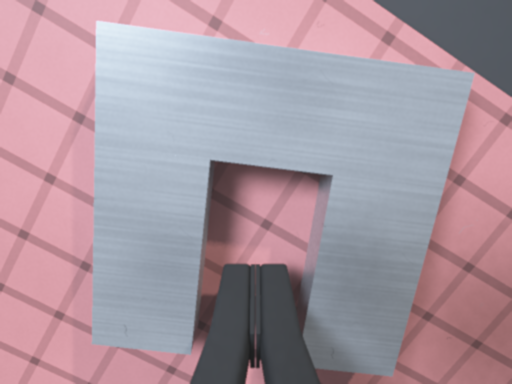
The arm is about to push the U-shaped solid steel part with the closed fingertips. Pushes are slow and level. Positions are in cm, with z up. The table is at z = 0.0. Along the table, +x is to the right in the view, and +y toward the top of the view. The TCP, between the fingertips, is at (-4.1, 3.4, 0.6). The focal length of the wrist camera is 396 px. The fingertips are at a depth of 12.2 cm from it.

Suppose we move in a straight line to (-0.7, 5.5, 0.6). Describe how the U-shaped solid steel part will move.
It slides, and turns counterclockwise by about 30° (seen from above).
